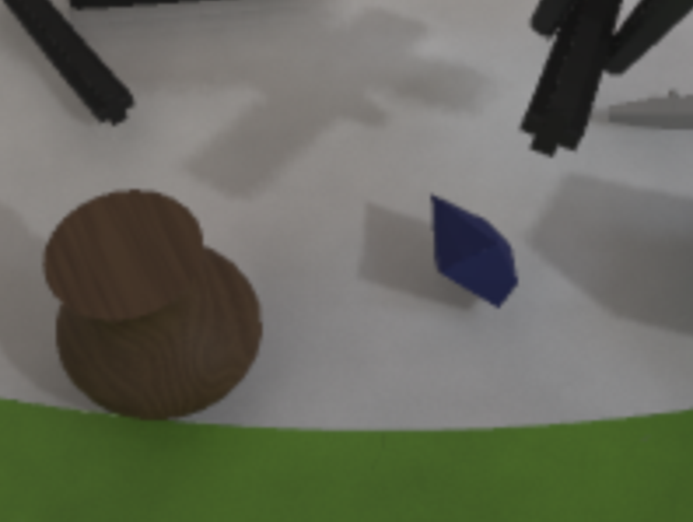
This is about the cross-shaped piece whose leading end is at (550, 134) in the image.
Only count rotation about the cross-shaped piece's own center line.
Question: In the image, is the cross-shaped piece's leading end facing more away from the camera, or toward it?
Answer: toward
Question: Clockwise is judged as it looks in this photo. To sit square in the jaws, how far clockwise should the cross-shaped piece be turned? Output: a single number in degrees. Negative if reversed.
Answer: 10
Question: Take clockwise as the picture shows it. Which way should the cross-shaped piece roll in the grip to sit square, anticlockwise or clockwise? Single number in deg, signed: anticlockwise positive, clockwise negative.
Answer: -10
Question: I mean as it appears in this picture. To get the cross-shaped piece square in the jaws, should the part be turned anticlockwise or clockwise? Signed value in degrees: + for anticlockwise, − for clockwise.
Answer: -10
